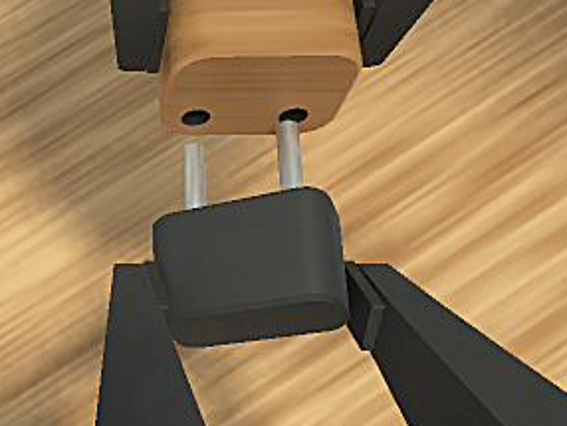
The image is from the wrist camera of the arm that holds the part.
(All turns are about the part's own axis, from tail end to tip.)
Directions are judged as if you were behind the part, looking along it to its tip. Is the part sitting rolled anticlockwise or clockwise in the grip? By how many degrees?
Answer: anticlockwise, 29 degrees
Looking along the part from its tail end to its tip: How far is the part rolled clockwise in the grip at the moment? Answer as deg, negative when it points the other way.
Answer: -29
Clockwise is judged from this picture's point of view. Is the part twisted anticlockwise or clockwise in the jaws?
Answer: anticlockwise
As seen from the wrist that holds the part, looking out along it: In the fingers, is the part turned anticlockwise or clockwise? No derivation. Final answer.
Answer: anticlockwise
